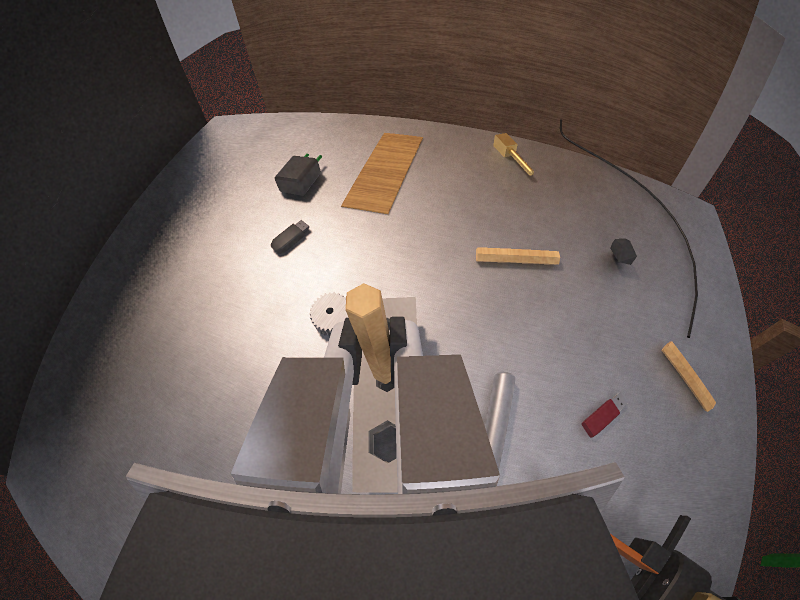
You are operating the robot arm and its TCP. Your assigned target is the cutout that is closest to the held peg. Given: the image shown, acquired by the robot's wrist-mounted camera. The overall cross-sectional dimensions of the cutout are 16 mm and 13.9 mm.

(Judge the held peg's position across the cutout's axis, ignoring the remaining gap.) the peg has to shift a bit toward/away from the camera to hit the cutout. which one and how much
away, 5.2 mm
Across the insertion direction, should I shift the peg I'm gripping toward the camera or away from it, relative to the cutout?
I should shift it away from the camera.
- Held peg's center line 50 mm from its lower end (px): (373, 334)
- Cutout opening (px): (386, 380)
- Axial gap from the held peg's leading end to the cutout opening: 33.5 mm
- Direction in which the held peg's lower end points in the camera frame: [0.06, 0.51, 0.86]
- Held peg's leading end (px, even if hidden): (385, 372)
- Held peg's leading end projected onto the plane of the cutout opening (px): (390, 387)
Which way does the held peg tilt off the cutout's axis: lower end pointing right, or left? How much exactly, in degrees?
Left, 0.5°
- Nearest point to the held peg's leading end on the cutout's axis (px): (381, 364)
